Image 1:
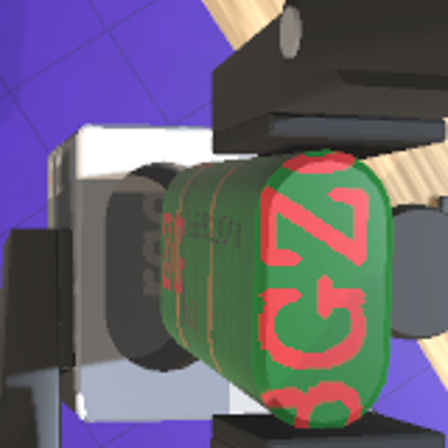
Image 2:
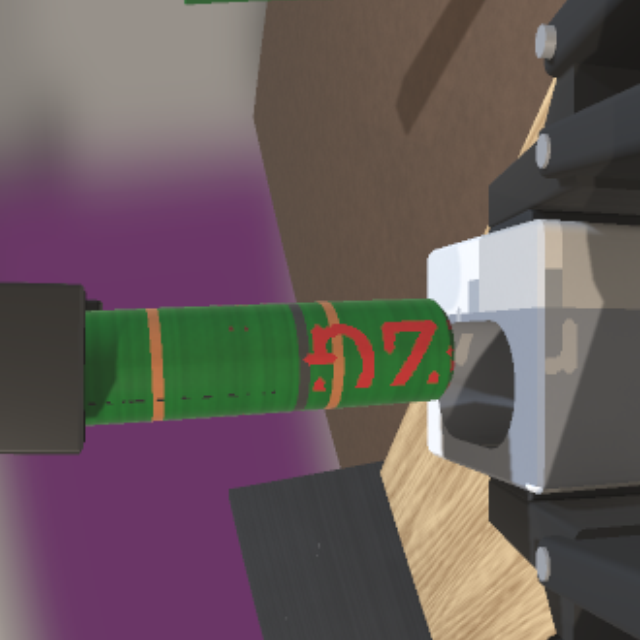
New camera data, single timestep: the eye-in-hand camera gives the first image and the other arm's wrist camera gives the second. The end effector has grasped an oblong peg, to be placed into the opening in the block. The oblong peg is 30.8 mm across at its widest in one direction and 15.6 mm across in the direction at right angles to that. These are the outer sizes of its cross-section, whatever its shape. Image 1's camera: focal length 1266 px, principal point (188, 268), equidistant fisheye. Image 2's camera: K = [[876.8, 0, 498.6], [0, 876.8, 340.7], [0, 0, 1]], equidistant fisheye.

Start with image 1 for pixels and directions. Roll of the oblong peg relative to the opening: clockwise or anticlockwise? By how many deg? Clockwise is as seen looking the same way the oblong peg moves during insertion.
0 degrees

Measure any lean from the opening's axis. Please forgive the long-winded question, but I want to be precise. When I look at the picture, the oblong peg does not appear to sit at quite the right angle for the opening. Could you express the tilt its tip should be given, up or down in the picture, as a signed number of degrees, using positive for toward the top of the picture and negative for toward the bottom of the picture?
-4°

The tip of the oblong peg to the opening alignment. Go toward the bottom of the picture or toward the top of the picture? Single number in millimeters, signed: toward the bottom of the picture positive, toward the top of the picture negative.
1.5

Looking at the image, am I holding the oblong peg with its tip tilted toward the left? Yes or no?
No

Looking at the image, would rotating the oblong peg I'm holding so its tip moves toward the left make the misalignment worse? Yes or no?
No
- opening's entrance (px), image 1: (164, 266)
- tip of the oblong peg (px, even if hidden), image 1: (208, 257)
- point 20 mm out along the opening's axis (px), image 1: (190, 266)
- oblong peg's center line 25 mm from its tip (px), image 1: (240, 267)
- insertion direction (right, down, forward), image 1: [-0.22, 0.00, 0.98]
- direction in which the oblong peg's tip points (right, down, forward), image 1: [-0.17, -0.06, 0.98]
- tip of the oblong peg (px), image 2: (420, 348)
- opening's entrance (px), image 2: (471, 382)
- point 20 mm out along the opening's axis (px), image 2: (351, 384)
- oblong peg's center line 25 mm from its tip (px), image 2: (267, 357)
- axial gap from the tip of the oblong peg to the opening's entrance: 8.3 mm
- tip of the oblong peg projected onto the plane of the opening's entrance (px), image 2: (468, 348)
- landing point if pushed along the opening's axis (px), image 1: (196, 257)

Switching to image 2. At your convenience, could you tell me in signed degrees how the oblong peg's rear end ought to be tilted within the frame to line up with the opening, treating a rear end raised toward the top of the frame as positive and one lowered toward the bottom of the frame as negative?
+3°

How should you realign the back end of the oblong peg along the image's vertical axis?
Tilt it up
